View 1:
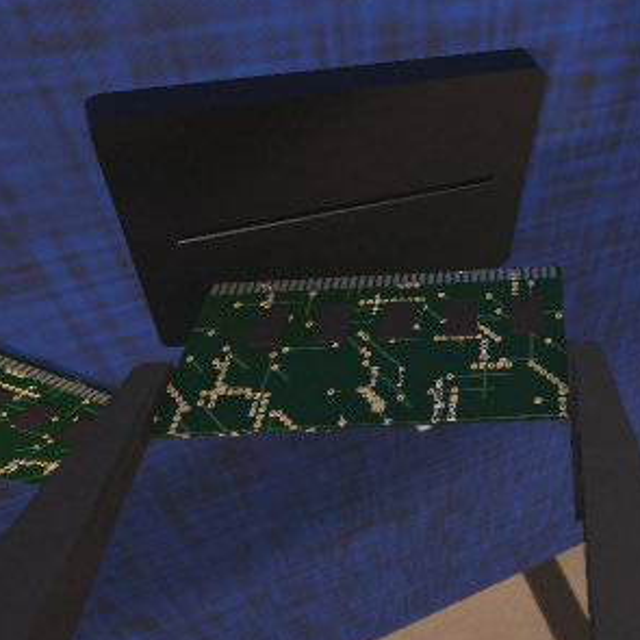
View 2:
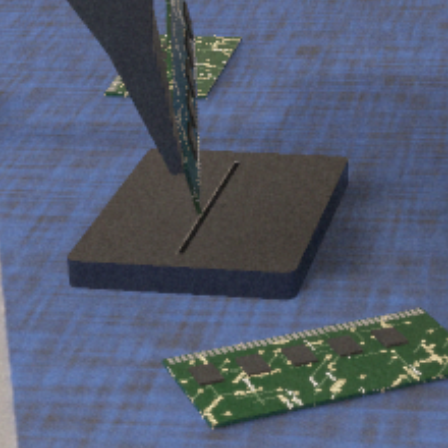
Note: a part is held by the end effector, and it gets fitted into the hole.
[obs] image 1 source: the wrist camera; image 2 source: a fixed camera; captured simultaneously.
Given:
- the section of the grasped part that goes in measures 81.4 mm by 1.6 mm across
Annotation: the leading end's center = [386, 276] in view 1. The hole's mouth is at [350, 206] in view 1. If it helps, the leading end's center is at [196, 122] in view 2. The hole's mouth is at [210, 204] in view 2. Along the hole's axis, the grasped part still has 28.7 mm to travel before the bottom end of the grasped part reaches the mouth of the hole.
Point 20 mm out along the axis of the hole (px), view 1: [376, 260]
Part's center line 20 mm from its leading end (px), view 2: [183, 79]
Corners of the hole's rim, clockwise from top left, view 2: [233, 163], [239, 163], [184, 251], [178, 250]
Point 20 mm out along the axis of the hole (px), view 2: [207, 147]
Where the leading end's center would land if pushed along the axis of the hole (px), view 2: [200, 204]
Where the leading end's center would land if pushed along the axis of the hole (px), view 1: [347, 197]
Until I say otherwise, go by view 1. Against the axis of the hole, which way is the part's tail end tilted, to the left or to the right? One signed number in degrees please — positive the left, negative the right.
24
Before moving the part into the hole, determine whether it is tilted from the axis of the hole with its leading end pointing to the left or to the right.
Right
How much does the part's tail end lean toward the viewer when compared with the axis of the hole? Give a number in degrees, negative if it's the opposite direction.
12
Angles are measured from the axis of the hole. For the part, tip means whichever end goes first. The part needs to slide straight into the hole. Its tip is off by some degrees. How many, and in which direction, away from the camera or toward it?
12 degrees, away from the camera.
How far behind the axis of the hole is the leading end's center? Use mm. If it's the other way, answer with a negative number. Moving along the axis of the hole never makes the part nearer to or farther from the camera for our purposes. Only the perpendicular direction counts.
-3.3
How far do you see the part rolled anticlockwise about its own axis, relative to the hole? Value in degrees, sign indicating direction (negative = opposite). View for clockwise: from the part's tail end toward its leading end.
12
